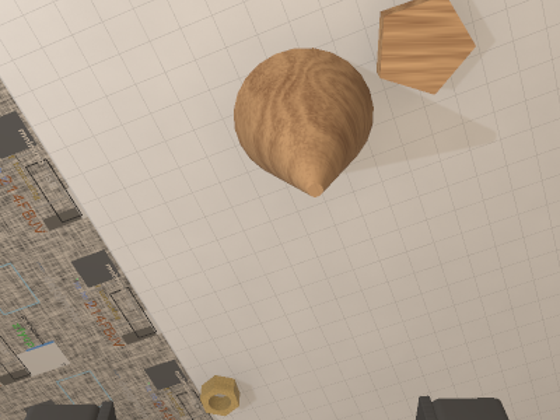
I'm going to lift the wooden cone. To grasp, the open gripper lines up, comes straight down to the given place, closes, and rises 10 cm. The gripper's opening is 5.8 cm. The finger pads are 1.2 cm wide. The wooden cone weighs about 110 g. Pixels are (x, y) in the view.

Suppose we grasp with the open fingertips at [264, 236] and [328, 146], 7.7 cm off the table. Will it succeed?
Yes.
